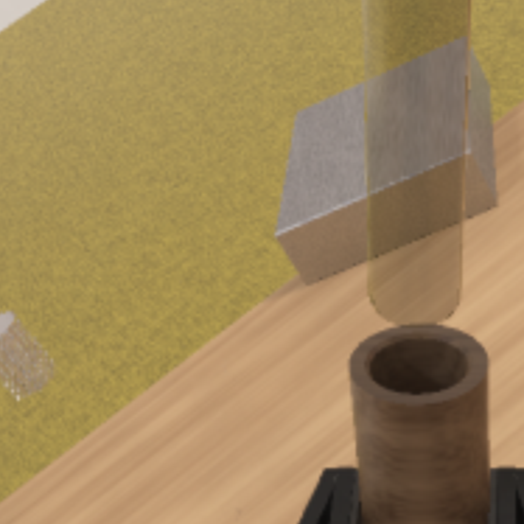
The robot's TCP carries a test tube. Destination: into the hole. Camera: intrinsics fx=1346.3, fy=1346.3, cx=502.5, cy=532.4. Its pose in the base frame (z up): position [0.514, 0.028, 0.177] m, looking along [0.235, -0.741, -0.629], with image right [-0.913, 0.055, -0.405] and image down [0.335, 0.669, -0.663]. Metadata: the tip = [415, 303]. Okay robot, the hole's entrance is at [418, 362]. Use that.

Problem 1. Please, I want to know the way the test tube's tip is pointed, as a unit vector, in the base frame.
[0.45, -0.05, -0.89]
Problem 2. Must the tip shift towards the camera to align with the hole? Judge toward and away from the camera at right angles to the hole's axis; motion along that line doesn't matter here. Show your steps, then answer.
Tip at [415, 303], hole at [418, 362]
Gap along the axis ≈ 11.4 mm
Pushed straight in, it lands at [420, 403]
Its miss has a component of 41.1 px towards the camera
Scale that way ≈ 5.9 px/mm
Offset = 41.1 / 5.9 = 7.0 mm
Final answer: No
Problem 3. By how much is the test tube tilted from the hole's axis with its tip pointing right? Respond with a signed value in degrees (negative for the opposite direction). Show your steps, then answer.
Tip at [415, 303]
20 mm back along its center line: [416, 98]
If it were straight, that would be at [404, 93]
The difference has a component of 11.7 px right
At about 12.27 px/mm, that's 11.7 / 12.27 = 1.0 mm
Its back end leans asin(1.0 / 20) = 3° that way, so its tip points left
Final answer: -3
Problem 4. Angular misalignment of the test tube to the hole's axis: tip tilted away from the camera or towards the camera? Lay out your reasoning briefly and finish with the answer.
If it were straight, the test tube would be seen about 58° from end-on
It's seen about 55° from end-on
Its back end leans 58 - 55 = 3° towards the camera, so its tip points away from the camera
Final answer: Away
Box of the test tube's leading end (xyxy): [373, 279, 456, 327]
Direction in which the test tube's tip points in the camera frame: [-0.05, 0.71, 0.70]
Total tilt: 4°
